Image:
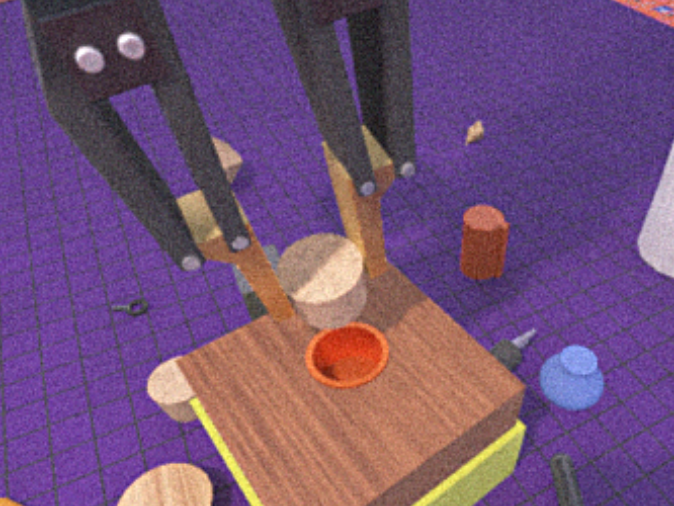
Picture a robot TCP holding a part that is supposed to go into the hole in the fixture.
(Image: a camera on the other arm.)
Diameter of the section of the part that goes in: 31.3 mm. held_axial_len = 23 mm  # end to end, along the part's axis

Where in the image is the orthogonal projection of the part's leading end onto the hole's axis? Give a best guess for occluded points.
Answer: (340, 311)
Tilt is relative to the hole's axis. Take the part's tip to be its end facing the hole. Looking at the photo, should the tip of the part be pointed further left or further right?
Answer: It should be pointed further left.
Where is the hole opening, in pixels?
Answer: (347, 352)
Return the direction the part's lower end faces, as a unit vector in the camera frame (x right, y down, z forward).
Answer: [0.02, 0.51, 0.86]
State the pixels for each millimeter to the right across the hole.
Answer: 2.2
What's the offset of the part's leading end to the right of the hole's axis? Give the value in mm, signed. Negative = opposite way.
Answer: -2.4
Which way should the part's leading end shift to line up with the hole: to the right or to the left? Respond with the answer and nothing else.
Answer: right
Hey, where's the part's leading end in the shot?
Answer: (331, 299)
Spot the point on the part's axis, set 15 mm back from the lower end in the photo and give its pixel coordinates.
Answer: (324, 279)
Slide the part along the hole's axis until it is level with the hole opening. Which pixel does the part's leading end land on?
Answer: (340, 341)
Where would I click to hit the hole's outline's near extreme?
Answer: (352, 380)
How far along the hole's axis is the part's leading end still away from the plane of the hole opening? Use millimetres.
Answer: 28.0 mm
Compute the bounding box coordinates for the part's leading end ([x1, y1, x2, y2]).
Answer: [297, 272, 366, 329]
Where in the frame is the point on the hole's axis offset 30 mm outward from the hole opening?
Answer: (339, 308)
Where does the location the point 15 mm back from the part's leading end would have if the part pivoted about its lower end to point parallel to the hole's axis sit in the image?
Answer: (327, 273)
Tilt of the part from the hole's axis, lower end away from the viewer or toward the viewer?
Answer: away
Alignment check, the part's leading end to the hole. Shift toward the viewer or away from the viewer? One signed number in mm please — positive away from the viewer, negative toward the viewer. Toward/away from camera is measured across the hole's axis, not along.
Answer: -7.5
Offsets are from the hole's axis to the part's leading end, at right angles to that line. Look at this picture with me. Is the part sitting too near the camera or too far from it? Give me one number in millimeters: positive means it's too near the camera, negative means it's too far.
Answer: -7.5 mm
